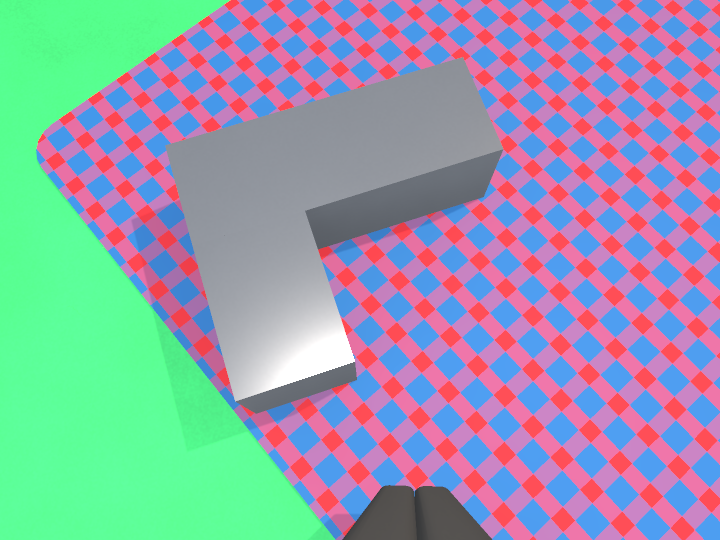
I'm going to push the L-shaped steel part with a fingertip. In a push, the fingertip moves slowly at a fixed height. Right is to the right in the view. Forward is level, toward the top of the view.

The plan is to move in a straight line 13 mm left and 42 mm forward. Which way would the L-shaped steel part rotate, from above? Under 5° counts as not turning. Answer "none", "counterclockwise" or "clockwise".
none
